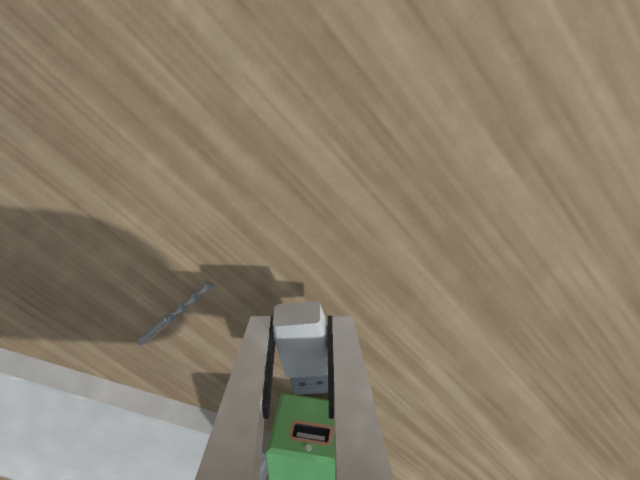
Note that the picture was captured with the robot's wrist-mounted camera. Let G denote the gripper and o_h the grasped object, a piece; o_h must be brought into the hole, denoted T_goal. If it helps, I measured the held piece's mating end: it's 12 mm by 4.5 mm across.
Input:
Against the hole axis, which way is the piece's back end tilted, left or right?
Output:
left
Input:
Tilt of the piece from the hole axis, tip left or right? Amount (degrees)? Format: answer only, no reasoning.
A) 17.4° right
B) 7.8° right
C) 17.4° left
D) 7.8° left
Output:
B
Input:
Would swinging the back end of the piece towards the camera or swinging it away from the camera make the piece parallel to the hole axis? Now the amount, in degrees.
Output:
1.1° towards
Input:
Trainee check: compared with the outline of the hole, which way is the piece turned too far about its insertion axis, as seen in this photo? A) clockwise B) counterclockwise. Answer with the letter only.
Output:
B
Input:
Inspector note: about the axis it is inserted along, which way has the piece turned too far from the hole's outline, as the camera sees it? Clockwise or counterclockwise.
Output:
counterclockwise
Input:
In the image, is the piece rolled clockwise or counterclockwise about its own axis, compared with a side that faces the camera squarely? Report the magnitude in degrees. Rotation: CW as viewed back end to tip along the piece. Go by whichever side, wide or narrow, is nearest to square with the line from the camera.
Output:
11.7° clockwise
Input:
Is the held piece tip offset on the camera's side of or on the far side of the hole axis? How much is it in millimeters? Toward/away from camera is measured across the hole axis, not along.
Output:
2 mm to the far side
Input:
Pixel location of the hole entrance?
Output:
[311, 432]
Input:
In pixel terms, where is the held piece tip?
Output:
[313, 387]
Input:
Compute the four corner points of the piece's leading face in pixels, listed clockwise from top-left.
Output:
[295, 382], [332, 380], [332, 392], [294, 395]
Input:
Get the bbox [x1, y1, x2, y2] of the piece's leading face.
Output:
[294, 380, 332, 395]
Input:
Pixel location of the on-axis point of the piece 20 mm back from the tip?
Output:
[304, 348]
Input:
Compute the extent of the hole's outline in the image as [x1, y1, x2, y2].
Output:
[291, 422, 330, 442]
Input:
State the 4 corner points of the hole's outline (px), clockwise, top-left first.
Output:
[294, 422], [330, 428], [328, 442], [291, 436]
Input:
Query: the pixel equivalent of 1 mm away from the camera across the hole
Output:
2.8
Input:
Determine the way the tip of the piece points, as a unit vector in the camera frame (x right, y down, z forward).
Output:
[0.12, 0.77, 0.63]
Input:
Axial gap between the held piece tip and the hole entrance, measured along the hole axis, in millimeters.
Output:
24 mm
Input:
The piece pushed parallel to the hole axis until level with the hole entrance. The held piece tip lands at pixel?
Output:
[313, 426]
